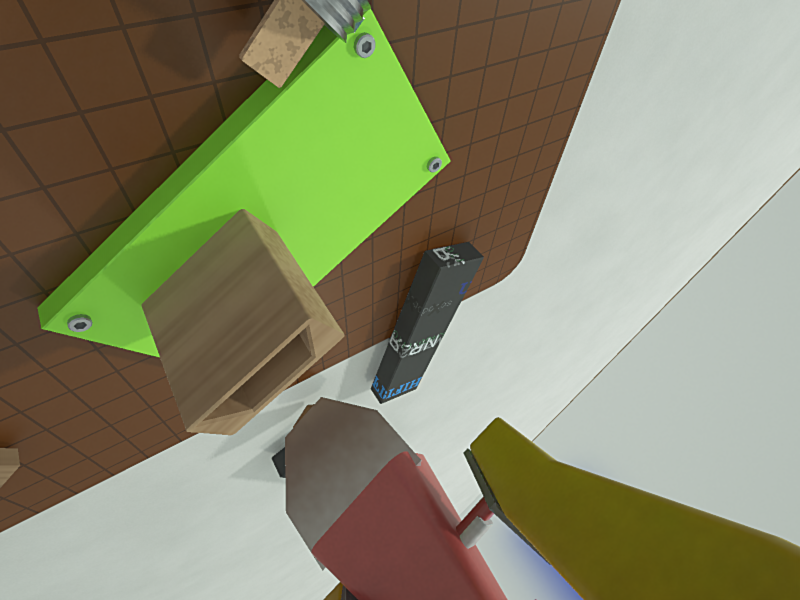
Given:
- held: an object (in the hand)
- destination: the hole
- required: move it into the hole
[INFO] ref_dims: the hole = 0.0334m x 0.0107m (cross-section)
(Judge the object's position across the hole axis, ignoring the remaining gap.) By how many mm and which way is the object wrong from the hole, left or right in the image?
3.8 mm right
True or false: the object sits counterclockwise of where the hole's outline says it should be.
False.
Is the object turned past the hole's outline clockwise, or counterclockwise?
clockwise
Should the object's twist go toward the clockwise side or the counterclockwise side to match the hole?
counterclockwise
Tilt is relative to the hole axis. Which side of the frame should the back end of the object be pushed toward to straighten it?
Left
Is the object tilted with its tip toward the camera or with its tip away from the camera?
It's tilted 5° with its tip away from the camera.
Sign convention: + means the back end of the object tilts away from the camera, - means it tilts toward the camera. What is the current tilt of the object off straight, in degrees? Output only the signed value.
-5
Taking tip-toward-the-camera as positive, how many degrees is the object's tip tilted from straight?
-5 degrees
